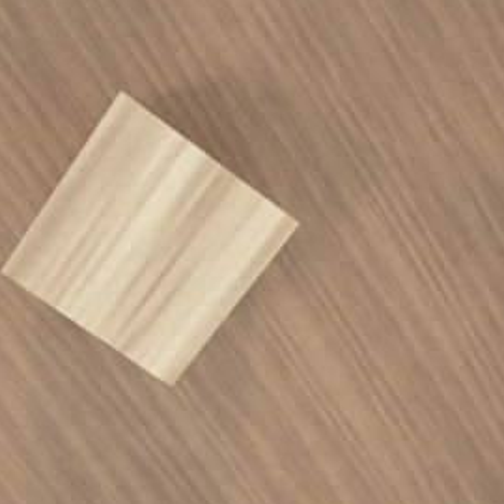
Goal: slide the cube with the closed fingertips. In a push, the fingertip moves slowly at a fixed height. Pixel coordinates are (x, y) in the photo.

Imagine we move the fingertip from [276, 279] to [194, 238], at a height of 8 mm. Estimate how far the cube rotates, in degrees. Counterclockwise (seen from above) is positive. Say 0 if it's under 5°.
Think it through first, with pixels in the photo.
In the photo, it goes mostly left.
The center of mass is at [149, 231]. Projected to the push's height, it's at [150, 221].
The push's line passes through the center of mass.
Pushing left, through the center of mass, slides it with almost no turn.
Answer: 0
